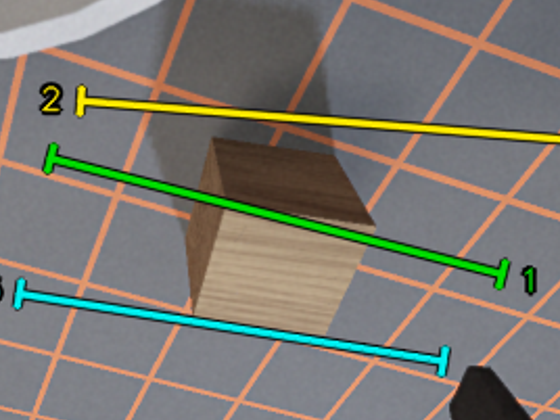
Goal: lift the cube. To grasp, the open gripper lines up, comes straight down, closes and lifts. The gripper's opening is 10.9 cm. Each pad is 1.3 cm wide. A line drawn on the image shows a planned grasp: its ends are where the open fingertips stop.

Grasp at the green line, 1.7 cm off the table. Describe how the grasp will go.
It's held firmly, and lifts cleanly.
